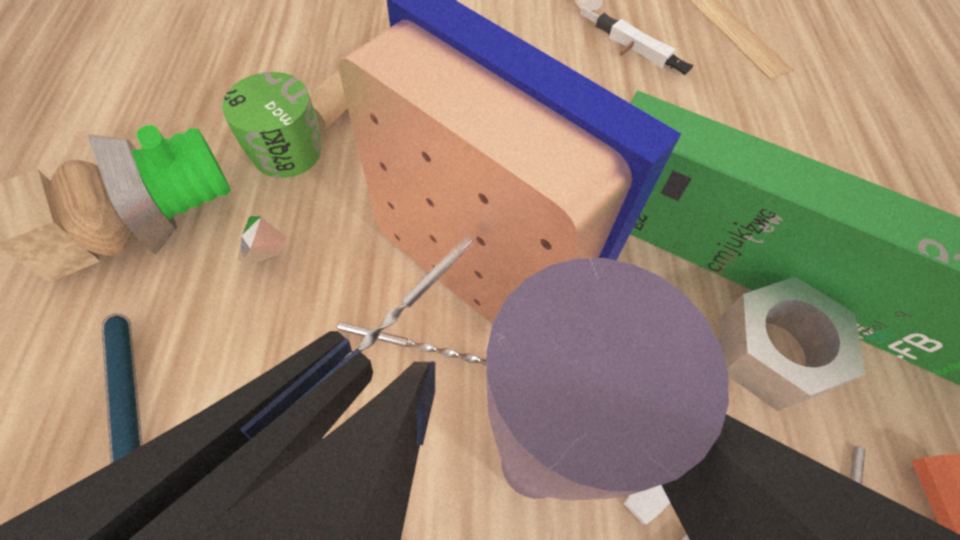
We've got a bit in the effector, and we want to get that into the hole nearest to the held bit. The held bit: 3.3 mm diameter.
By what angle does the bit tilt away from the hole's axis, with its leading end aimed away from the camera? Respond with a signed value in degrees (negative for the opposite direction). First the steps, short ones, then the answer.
Leading end at x=469, y=239
30 mm back along its center line: x=396, y=312
If it were straight, that would be at x=395, y=308
The difference has a component of 2.9 px farther from the camera
At about 0.83 px/mm, that's 2.9 / 0.83 = 3.5 mm
Its back end leans asin(3.5 / 30) = 7° that way, so its leading end points closer to the camera
Answer: -7

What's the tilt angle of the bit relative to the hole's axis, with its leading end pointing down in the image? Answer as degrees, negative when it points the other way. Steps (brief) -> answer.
Leading end at x=469, y=239
30 mm back along its center line: x=396, y=312
If it were straight, that would be at x=395, y=308
The difference has a component of 3.5 px down in the image
At about 3.65 px/mm, that's 3.5 / 3.65 = 1.0 mm
Its back end leans asin(1.0 / 30) = 2° that way, so its leading end points up in the image
Answer: -2

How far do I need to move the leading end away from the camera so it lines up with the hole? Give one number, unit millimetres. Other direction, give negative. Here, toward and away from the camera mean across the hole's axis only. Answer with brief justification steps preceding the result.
Leading end at x=469, y=239, hole at x=480, y=241
Gap along the axis ≈ 2.6 mm
Pushed straight in, it lands at x=475, y=234
Its miss has a component of 1.5 px closer to the camera
Scale that way ≈ 1.42 px/mm
Offset = 1.5 / 1.42 = 1.1 mm
Answer: 1.1
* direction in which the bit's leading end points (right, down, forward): [0.67, -0.69, 0.27]
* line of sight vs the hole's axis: 65°
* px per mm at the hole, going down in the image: 3.4
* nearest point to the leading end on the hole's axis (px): x=474, y=247
